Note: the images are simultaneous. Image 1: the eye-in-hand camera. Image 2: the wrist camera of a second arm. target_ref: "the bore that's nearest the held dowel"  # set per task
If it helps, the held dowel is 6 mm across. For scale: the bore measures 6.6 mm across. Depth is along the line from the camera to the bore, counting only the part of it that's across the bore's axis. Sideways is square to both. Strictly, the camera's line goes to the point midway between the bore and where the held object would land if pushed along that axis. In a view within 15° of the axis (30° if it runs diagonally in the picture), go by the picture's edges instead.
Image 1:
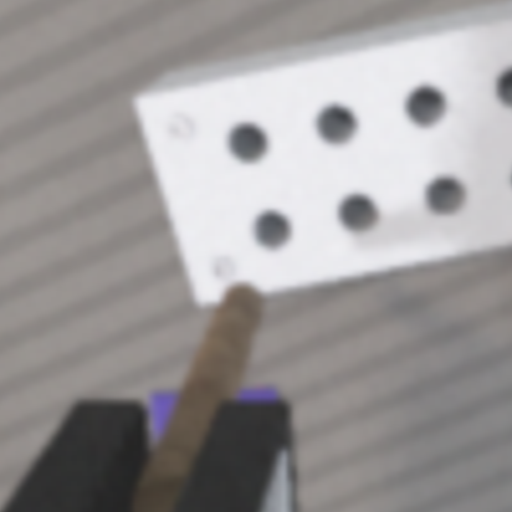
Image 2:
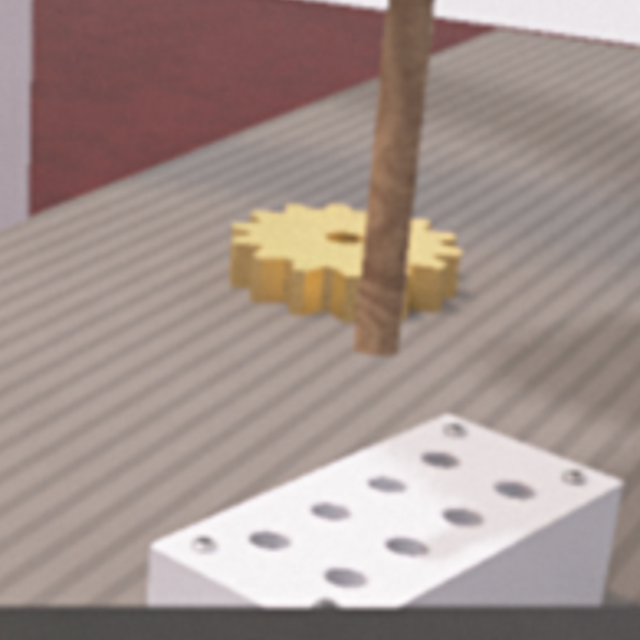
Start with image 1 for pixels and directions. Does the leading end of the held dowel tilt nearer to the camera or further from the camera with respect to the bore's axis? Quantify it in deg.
Further, 7°

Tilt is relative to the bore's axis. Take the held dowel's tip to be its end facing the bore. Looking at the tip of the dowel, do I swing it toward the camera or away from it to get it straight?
Toward

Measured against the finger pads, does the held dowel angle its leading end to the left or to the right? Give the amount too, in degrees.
Left, 5°
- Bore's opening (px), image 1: (272, 231)
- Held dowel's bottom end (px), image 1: (242, 302)
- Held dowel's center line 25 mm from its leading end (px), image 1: (224, 353)
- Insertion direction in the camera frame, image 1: [0.00, -0.45, 0.89]
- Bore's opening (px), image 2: (346, 576)
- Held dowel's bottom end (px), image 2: (375, 350)
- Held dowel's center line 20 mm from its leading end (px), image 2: (390, 203)
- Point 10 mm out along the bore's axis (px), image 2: (353, 513)
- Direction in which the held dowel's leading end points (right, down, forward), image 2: [-0.04, 0.96, 0.28]
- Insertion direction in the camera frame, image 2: [-0.02, 0.92, 0.40]
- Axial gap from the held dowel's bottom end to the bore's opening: 34.5 mm
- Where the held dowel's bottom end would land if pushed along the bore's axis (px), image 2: (350, 574)
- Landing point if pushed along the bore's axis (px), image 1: (277, 231)

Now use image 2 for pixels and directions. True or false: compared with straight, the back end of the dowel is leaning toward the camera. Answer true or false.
false

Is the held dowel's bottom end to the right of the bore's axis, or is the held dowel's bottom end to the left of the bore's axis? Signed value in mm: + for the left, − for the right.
-0.6

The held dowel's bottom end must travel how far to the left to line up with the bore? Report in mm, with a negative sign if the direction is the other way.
0.6
